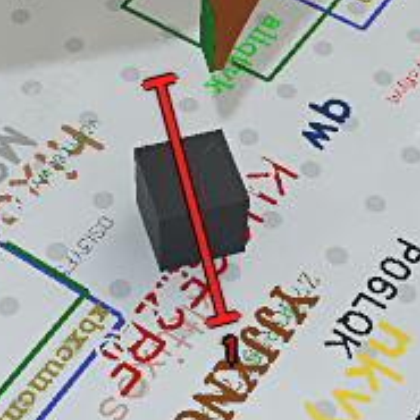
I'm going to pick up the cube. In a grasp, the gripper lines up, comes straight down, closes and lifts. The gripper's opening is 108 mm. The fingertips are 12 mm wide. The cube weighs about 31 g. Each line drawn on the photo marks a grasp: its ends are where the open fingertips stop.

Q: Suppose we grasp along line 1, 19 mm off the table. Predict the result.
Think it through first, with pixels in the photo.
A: Open fingertips: [159, 81] and [222, 319]
Way in: clear.
The fingers overlap it by 13 mm from their tips.
Width at the pads: 32 mm
Once gripped, the pads press on it head-on.
Weight: about 31 g
Center of mass: [190, 201], 0 mm horizontally from the middle of where it's gripped
The pads can hold that.
Answer: It's held firmly, and lifts cleanly.
